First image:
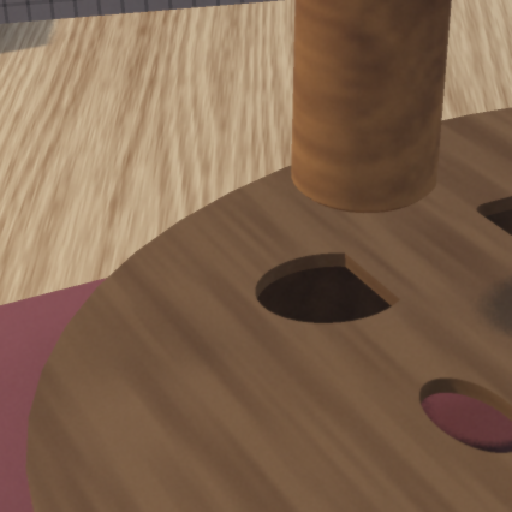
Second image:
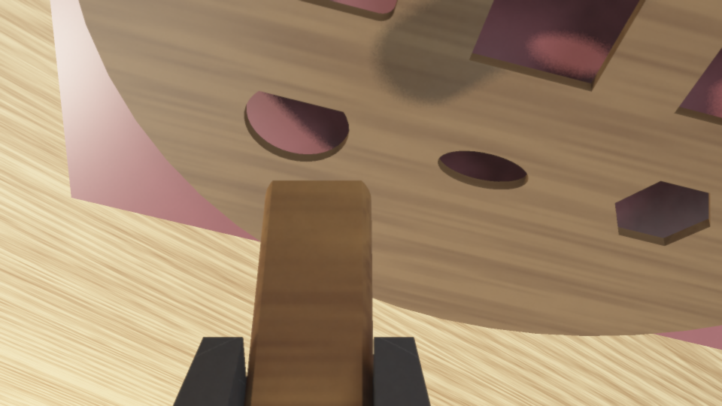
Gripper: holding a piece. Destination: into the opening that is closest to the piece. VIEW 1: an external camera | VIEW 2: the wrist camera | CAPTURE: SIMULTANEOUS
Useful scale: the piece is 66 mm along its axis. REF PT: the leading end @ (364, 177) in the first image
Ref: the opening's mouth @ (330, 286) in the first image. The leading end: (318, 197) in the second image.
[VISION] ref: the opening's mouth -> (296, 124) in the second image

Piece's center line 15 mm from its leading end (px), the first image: (369, 79)
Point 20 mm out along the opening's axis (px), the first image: (324, 162)
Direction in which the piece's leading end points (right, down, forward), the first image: [0.07, 0.80, 0.59]
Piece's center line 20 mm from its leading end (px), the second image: (314, 285)
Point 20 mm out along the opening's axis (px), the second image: (277, 196)
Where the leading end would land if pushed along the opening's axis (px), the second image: (334, 125)
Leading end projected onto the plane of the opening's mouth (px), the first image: (368, 304)

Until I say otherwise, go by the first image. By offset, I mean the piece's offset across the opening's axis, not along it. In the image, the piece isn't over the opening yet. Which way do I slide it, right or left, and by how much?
Left, 5.4 mm

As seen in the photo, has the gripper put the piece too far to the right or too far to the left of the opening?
It has put it too far to the right.

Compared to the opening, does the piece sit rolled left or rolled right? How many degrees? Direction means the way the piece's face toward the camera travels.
Right, 12°

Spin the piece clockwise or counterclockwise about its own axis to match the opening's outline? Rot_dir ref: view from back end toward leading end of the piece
Clockwise

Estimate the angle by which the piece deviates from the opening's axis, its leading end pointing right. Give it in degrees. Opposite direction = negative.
-4

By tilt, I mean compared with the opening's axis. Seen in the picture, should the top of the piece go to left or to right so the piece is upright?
left

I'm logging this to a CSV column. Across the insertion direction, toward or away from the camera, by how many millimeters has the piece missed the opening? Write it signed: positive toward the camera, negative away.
5.9

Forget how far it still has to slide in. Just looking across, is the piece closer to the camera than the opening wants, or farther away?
closer

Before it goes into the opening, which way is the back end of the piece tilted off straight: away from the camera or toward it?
The back end is tilted 6° toward the camera.

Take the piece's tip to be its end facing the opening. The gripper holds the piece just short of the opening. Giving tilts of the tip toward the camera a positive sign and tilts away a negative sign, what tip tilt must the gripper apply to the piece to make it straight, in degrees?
+6°

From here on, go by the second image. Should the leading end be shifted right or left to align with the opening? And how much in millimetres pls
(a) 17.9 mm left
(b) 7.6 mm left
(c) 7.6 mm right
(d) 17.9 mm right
b

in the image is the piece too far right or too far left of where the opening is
too far right
